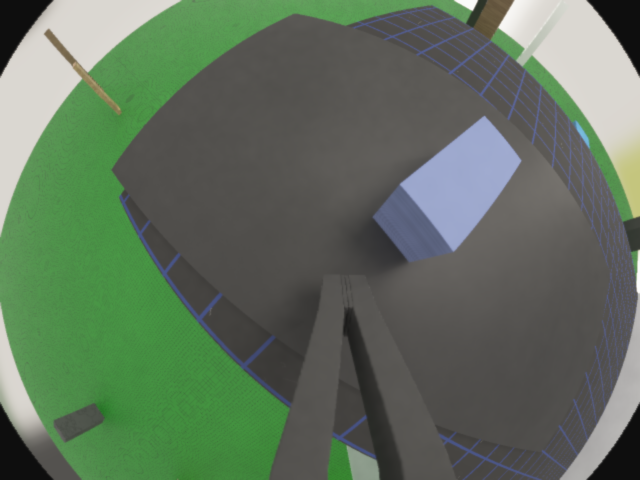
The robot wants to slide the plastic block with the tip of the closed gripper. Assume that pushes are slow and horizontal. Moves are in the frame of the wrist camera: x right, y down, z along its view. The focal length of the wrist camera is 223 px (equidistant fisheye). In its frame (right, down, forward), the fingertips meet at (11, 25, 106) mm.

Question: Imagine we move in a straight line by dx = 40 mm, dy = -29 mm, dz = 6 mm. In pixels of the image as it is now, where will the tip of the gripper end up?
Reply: (416, 231)

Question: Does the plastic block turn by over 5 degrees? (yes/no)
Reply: no

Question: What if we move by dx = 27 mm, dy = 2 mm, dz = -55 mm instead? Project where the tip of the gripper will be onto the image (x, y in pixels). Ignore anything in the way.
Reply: (456, 334)

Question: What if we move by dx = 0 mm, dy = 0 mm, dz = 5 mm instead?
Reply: (341, 288)

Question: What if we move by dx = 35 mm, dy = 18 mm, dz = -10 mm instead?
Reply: (415, 327)

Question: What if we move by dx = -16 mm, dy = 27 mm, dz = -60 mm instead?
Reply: (303, 429)

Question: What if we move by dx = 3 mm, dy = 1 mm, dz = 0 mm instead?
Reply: (348, 292)
